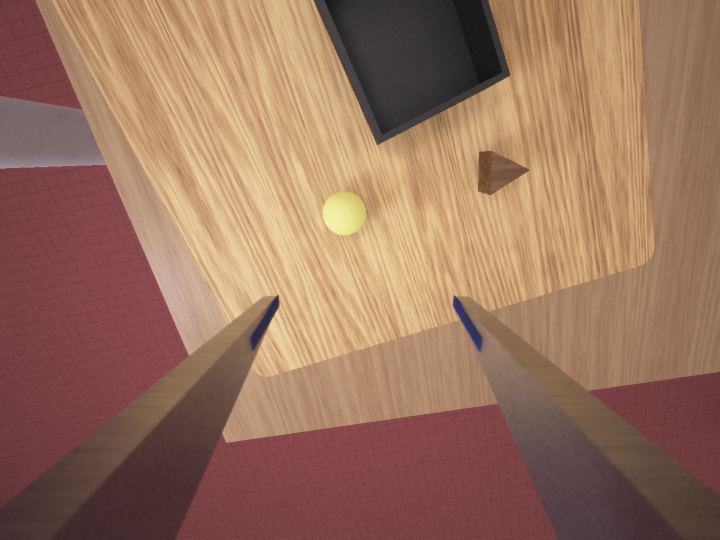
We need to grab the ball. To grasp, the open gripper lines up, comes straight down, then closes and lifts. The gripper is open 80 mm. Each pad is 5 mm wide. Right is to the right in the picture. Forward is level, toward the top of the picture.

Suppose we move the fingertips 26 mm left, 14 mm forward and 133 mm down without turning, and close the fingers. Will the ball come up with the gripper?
Yes

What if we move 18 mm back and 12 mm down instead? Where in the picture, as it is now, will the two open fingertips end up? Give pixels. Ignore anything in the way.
(287, 321) and (443, 322)

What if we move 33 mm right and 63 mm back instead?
(351, 410) and (505, 411)

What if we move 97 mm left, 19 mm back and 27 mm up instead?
(30, 368) and (224, 369)

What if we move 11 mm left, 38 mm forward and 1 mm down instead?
(246, 217) and (435, 217)
